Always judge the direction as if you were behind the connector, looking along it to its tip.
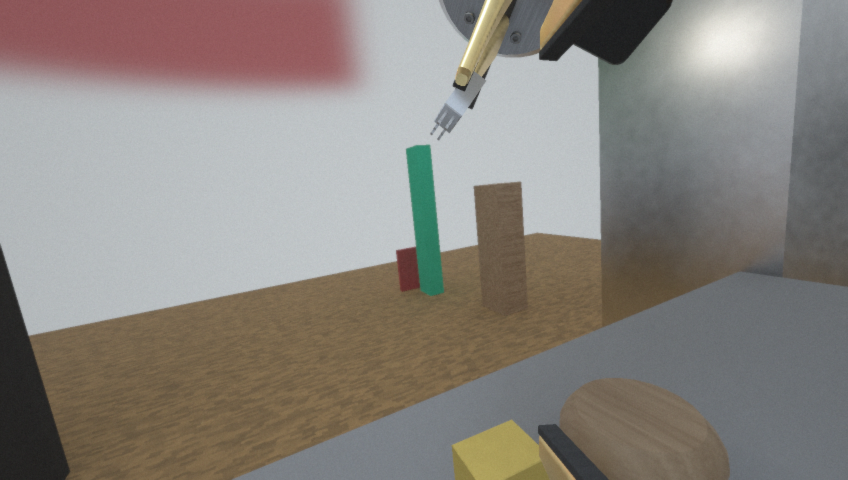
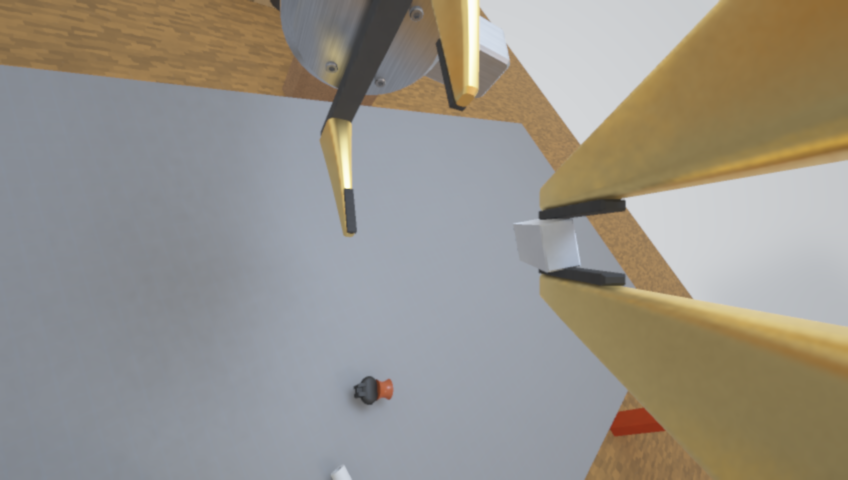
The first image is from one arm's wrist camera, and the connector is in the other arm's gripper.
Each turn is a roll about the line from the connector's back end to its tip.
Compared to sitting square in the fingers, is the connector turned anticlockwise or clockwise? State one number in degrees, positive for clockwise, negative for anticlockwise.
-11
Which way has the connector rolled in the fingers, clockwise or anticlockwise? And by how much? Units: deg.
11 degrees anticlockwise
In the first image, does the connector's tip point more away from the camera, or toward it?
Toward
